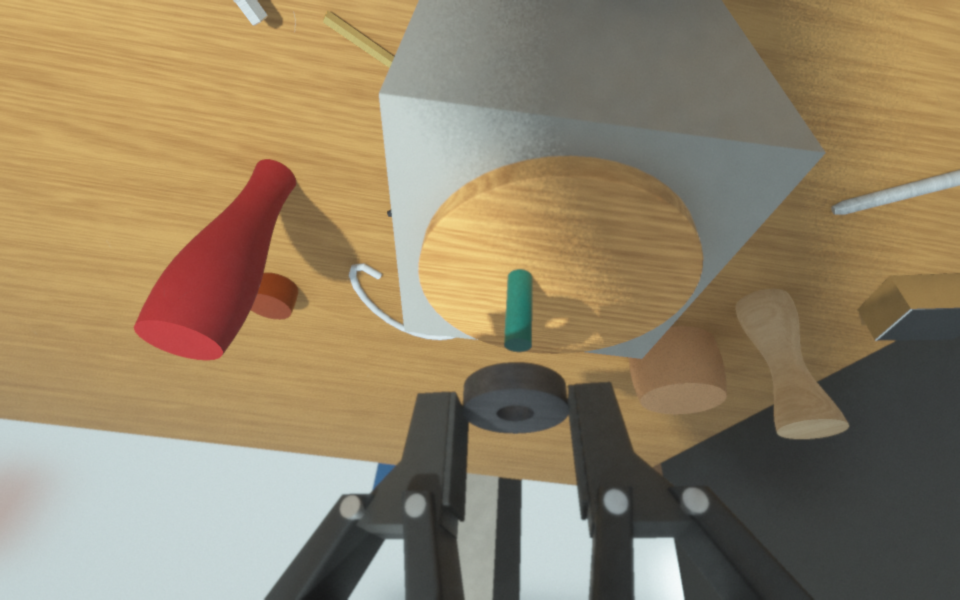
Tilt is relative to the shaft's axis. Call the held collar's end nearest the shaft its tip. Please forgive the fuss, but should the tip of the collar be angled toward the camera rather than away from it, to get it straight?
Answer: Yes
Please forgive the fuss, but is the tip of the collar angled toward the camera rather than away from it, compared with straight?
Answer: No
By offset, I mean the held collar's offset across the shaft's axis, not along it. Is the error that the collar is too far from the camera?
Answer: No
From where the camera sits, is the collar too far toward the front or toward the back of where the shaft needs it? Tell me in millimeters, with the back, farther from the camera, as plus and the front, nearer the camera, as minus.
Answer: -2.1 mm
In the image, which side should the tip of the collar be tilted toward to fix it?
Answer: Right
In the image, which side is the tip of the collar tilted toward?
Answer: Left
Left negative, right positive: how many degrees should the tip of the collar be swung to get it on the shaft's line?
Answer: 3°
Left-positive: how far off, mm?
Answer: 0.7 mm
